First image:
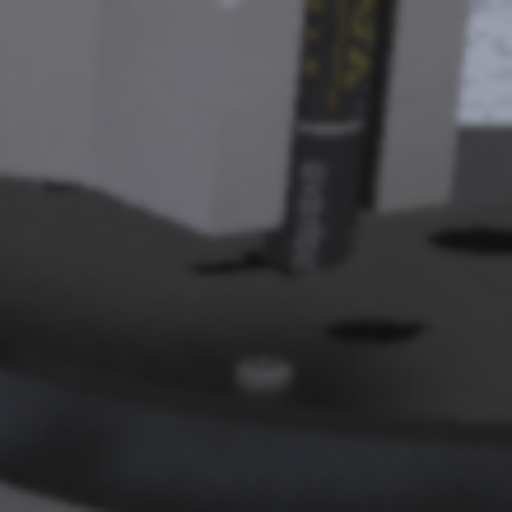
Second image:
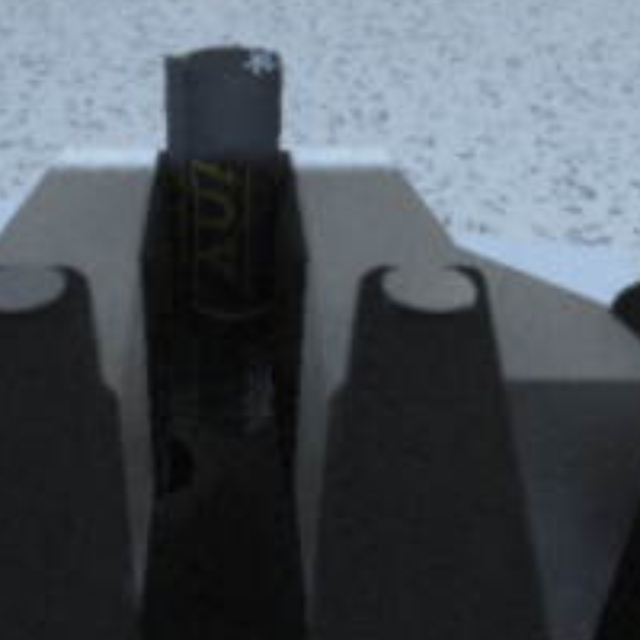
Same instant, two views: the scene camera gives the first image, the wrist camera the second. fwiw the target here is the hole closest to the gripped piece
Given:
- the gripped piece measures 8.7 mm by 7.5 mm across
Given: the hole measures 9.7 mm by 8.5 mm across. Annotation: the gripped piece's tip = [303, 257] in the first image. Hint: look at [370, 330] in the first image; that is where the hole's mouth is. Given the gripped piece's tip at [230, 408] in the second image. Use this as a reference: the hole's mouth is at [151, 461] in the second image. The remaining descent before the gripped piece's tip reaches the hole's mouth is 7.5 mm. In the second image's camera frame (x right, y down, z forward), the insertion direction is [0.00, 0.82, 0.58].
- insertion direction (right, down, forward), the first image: [-0.01, 0.90, 0.43]

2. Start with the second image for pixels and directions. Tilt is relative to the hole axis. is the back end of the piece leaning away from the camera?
yes

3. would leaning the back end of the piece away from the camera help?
no
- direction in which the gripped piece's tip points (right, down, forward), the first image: [-0.05, 0.87, 0.49]

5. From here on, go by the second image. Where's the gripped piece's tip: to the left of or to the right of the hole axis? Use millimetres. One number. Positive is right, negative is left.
+7.6

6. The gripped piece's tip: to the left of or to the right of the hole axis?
right

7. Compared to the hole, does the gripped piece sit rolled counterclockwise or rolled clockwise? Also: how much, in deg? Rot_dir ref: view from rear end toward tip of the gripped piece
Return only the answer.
8 deg counterclockwise
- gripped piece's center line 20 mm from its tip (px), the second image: [231, 214]
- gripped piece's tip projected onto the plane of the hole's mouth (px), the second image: [229, 464]
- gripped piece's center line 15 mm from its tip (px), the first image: [320, 91]
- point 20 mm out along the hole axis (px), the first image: [384, 107]
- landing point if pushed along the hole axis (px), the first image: [298, 340]
